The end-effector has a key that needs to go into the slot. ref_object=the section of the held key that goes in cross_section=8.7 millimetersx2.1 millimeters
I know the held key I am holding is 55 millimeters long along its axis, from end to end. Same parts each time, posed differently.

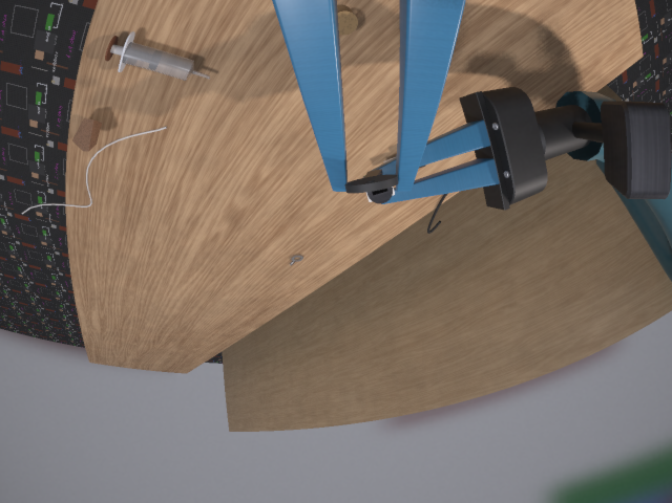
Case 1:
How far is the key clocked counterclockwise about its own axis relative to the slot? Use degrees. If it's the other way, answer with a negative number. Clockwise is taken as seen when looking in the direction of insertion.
-7
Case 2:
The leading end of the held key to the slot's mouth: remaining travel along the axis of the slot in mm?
Hard to tell when looking along the axis: probably 0 to 12 mm. A side view would help.

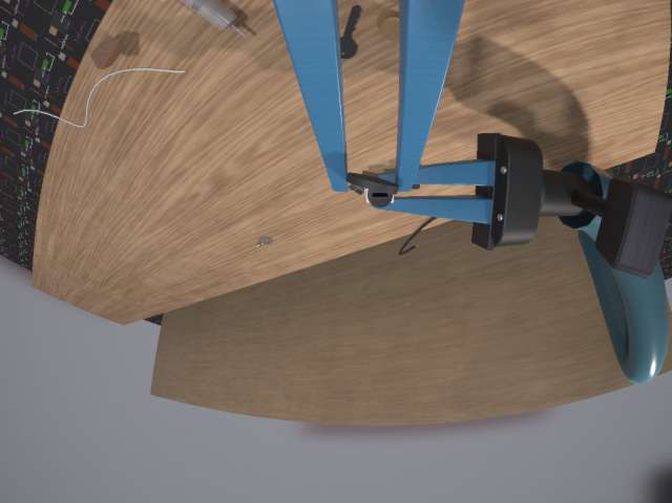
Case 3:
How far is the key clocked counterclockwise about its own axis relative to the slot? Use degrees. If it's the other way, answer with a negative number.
-14
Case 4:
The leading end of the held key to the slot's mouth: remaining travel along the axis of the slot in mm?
Hard to tell when looking along the axis: probably 0 to 12 mm. A side view would help.

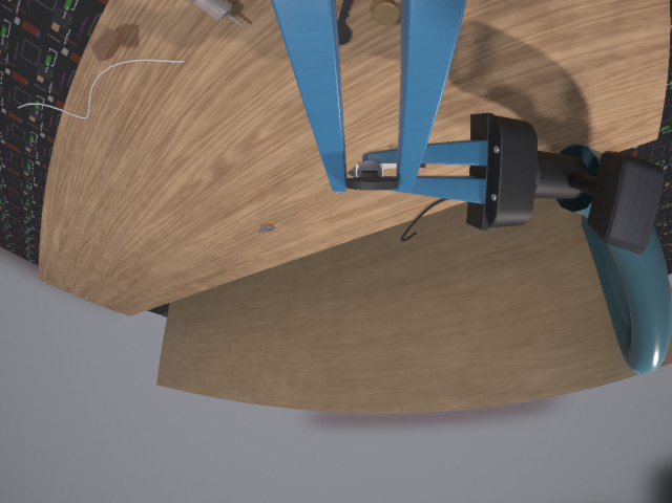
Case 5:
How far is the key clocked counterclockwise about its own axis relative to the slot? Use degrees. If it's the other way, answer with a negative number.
0
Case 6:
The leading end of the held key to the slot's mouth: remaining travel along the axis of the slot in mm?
Hard to tell when looking along the axis: probably 0 to 17 mm. A side view would help.

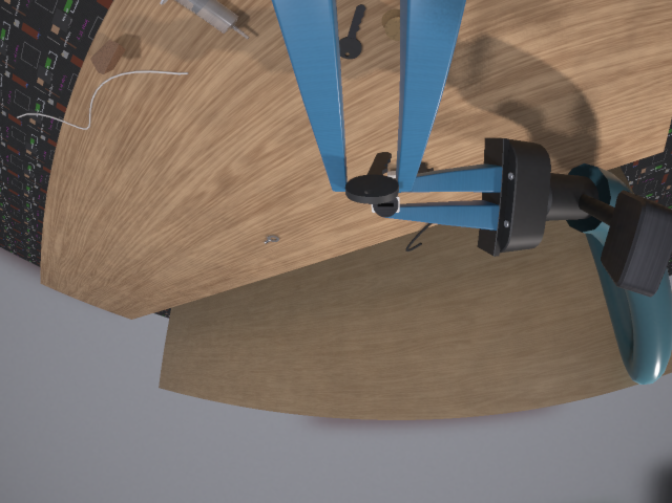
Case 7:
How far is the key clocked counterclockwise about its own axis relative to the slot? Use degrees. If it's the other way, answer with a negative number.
0
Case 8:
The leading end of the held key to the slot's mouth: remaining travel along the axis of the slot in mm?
Hard to tell when looking along the axis: probably 0 to 12 mm. A side view would help.

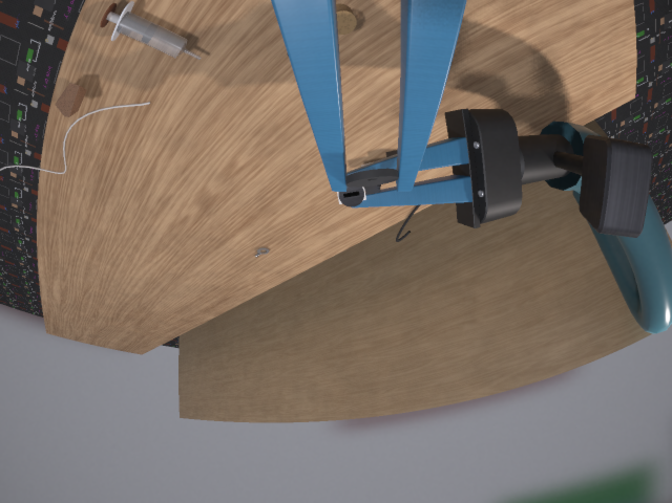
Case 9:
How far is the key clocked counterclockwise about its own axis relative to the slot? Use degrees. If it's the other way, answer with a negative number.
-2
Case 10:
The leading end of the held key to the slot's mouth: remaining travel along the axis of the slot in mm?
Hard to tell when looking along the axis: probably 0 to 12 mm. A side view would help.

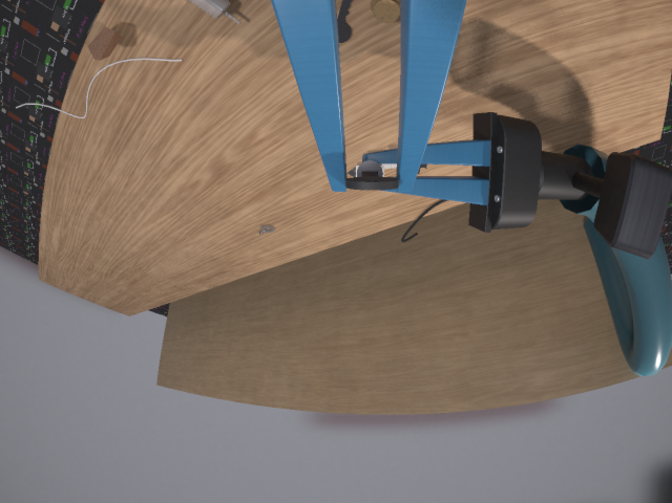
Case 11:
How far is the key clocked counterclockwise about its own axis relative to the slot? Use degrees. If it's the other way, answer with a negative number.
0
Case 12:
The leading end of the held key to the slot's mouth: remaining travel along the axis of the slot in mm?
Hard to tell when looking along the axis: probably 0 to 11 mm. A side view would help.

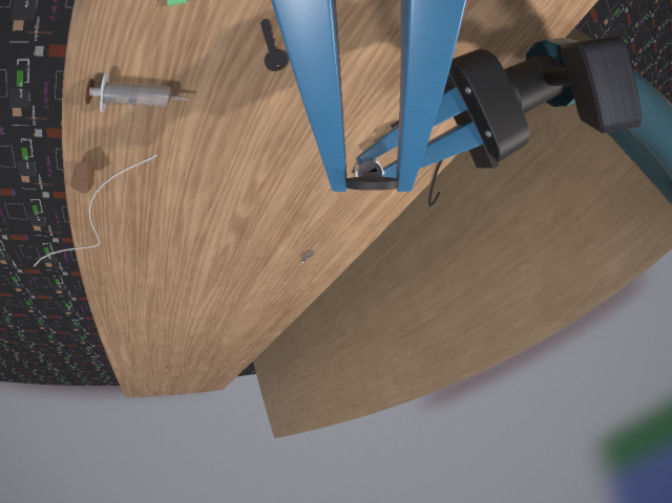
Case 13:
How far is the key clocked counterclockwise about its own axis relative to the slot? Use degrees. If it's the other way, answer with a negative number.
-28
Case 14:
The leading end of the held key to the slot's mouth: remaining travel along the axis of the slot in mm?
Hard to tell when looking along the axis: probably 4 to 23 mm. A side view would help.

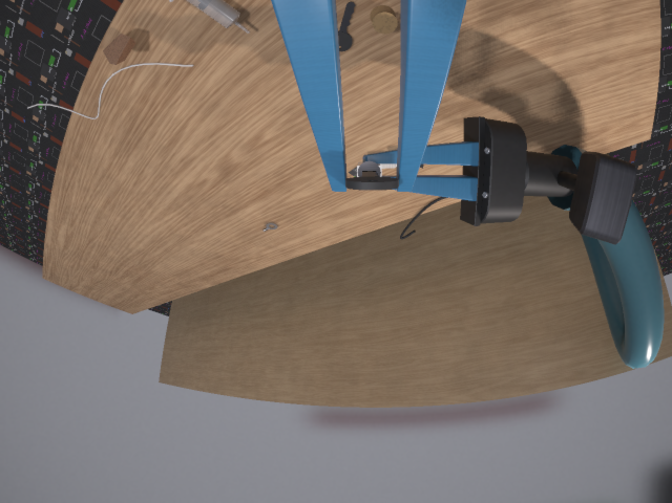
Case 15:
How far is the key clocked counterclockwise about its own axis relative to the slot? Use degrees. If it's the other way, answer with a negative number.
0
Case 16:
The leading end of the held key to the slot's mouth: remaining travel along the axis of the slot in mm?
Hard to tell when looking along the axis: probably 15 to 36 mm. A side view would help.
